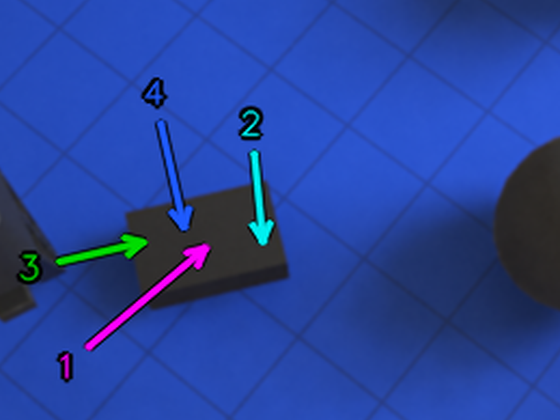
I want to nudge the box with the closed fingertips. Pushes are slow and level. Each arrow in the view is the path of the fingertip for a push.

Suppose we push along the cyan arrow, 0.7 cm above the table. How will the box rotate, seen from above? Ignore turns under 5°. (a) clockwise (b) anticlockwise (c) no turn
a
